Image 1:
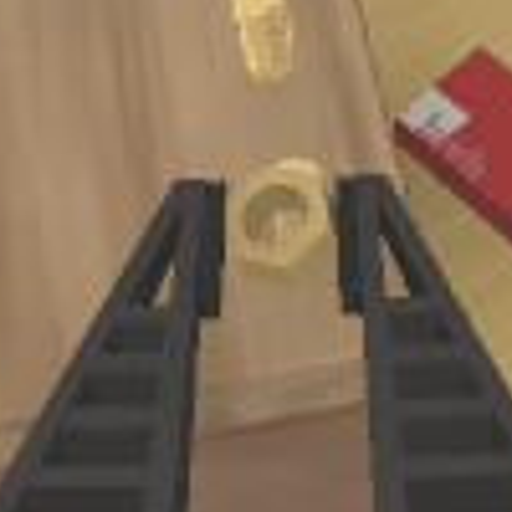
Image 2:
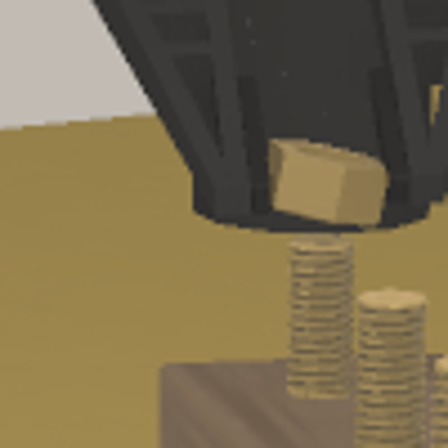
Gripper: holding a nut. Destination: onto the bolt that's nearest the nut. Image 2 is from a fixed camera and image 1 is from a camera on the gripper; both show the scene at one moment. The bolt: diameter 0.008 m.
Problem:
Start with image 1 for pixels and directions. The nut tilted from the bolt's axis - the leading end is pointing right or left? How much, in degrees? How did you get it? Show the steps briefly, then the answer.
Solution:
Leading end at x=291, y=238
10 mm back along its center line: x=267, y=203
If it were straight, that would be at x=282, y=201
The difference has a component of 15.6 px left
At about 8.31 px/mm, that's 15.6 / 8.31 = 1.9 mm
Its back end leans asin(1.9 / 10) = 11° that way, so its leading end points right
=> Right, 11°
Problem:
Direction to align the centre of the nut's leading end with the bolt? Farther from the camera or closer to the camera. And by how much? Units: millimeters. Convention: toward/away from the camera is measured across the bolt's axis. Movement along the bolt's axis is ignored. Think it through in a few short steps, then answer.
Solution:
Image 1: leading end at x=291, y=238, bolt at x=293, y=181
Image 2: leading end at x=318, y=211, bolt at x=322, y=239
Let g be the gap along the axis, d the offset away from image 1's camera, and s the offset to the right in image 1
s ≈ -1.9 mm
In image 1 it looks -7.0 mm out along the axis: 0.5 g + 0.87 d + 0.01 s = -7.0
In image 2 it looks 3.2 mm out along the axis: 0.98 g - 0.18 d - 0.05 s = 3.2
Solving: g = 1.5 mm, d = -8.9 mm
=> Farther, 8.9 mm
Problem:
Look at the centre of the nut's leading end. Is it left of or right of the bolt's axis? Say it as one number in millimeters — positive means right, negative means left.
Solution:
-1.9
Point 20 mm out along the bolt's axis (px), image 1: x=275, y=99
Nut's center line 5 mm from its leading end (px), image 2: x=327, y=169
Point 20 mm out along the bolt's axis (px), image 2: x=324, y=65
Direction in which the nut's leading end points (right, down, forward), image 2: [-0.21, 0.94, 0.28]
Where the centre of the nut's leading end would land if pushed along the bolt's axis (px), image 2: x=318, y=224
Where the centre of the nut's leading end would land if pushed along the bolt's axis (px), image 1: x=292, y=244
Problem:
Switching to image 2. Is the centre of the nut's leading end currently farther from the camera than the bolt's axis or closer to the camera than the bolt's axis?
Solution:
Farther
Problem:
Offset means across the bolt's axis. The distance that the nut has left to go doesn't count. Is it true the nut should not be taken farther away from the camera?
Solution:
Yes
